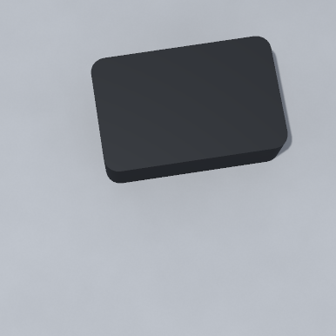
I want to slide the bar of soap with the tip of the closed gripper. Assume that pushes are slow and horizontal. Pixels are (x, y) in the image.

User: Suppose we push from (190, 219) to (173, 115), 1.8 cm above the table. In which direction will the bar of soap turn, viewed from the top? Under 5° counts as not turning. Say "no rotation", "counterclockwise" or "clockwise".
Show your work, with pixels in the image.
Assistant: In the image, it goes mostly up.
The center of mass is at (187, 110).
The push's line passes left of the center of mass.
Pushing up, left of the center of mass, turns it clockwise.
Answer: clockwise
